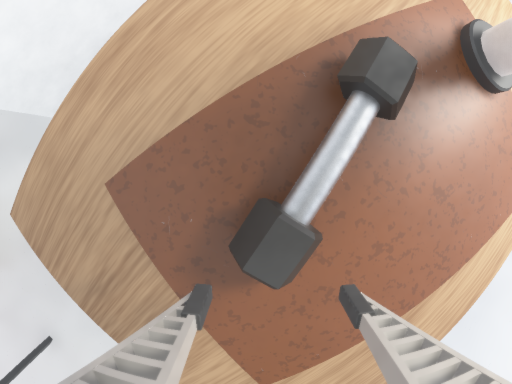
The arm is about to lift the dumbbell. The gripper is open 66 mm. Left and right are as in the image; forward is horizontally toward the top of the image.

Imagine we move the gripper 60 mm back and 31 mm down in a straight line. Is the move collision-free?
Yes.
